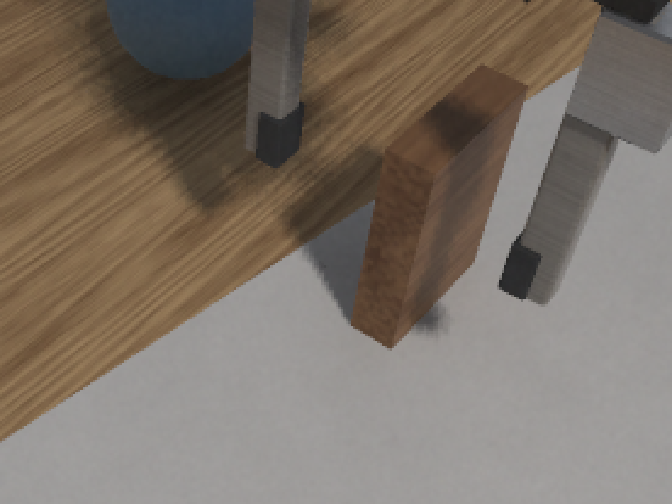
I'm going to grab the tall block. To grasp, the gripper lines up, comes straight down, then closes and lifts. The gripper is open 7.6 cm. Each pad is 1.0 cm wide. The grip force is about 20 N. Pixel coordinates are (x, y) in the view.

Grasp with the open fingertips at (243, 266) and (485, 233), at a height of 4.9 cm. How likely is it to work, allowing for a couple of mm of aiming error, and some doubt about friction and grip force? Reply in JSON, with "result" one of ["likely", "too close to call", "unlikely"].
{"result": "unlikely"}
